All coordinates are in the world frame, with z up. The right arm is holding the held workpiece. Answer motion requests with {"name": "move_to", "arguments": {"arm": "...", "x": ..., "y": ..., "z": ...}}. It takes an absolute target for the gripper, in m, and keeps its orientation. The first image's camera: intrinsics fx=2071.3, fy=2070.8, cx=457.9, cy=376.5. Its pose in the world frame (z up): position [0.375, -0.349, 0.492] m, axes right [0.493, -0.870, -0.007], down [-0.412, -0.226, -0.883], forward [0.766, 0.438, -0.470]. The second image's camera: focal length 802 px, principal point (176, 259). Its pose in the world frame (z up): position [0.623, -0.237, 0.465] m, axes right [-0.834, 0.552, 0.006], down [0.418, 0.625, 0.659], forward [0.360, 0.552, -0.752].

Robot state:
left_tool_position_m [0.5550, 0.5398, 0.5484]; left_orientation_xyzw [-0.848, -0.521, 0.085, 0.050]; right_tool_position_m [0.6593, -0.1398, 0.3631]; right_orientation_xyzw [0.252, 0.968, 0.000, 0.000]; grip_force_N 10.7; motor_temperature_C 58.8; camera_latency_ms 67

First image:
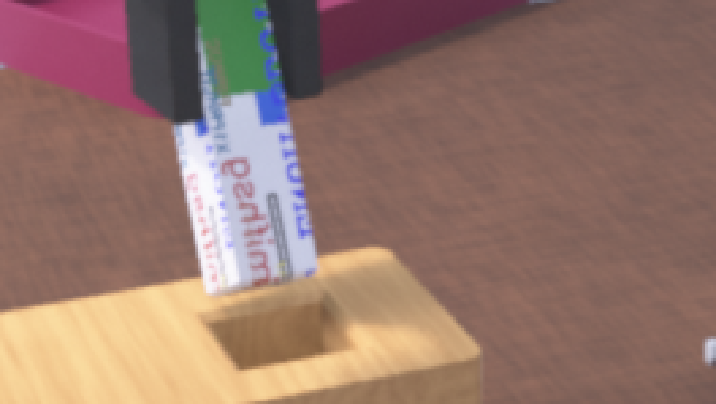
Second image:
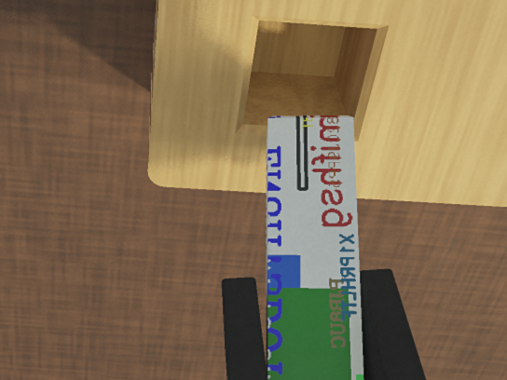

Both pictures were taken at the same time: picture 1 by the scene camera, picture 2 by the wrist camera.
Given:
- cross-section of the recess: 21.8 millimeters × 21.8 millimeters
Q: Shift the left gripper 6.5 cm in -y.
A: {"name": "move_to", "arguments": {"arm": "left", "x": 0.5550, "y": 0.4748, "z": 0.5484}}

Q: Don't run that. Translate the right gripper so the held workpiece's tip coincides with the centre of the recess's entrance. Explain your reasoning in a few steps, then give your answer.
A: Now at [0.6593, -0.1398, 0.3631]
Move by [-0.0044, -0.0068, -0.0049]
x: 0.6593 - 0.0044 = 0.6549
y: -0.1398 - 0.0068 = -0.1466
z: 0.3631 - 0.0049 = 0.3582
Answer: {"name": "move_to", "arguments": {"arm": "right", "x": 0.6549, "y": -0.1466, "z": 0.3582}}
